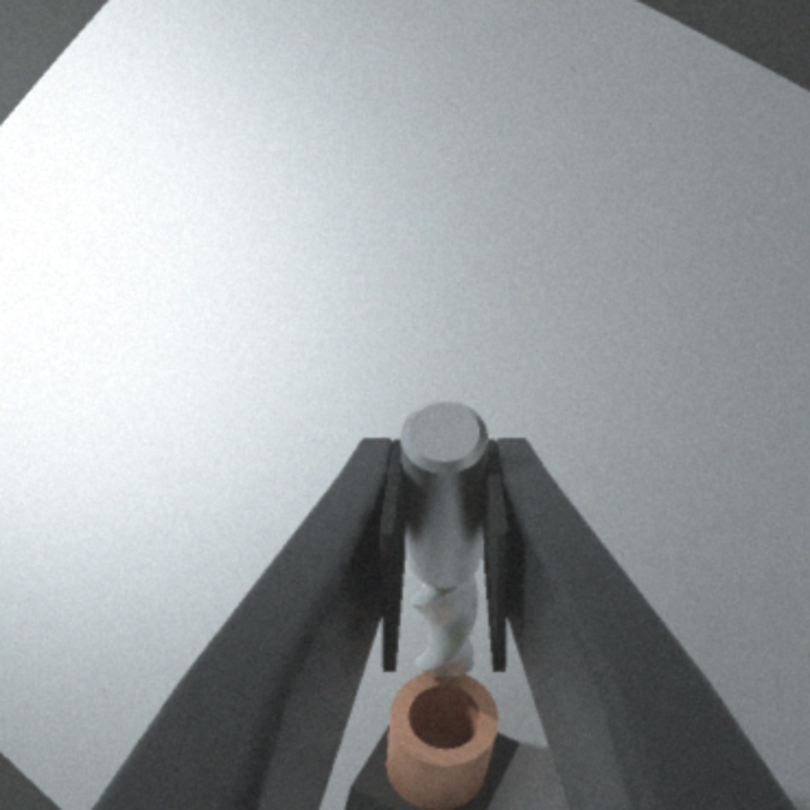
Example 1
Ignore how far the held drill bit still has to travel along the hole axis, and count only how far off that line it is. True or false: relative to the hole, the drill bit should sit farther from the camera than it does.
False
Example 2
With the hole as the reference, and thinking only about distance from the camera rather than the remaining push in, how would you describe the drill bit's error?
Further from the camera than the target
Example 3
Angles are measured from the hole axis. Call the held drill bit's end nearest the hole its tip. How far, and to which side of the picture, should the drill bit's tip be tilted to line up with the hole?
3.0° to the left
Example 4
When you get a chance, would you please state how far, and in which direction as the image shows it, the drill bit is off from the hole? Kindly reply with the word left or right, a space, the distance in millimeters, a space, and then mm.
left 1.6 mm
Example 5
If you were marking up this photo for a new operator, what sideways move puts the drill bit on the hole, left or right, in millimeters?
Right, 1.6 mm
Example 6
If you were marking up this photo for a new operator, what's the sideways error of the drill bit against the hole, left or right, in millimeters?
Left, 1.6 mm
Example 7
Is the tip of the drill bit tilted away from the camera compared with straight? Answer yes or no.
yes
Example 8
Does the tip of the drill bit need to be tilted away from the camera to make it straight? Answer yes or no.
no
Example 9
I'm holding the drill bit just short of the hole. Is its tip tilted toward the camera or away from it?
Away from the camera.
